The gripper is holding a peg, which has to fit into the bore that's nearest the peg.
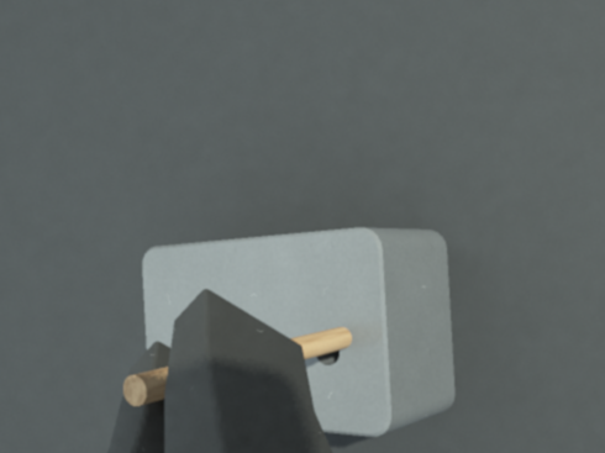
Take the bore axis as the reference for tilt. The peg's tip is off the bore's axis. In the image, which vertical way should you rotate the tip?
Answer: Down
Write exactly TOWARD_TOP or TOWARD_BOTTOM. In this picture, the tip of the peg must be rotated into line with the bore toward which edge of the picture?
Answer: TOWARD_BOTTOM
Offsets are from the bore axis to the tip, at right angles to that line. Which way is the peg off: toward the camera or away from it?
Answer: Toward the camera, 4.4 mm.
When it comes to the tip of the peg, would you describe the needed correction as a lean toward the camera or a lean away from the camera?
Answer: Toward
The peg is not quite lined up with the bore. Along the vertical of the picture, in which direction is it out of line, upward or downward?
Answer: Upward
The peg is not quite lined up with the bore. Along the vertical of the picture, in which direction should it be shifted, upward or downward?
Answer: Downward
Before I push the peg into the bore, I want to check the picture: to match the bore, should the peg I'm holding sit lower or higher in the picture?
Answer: lower
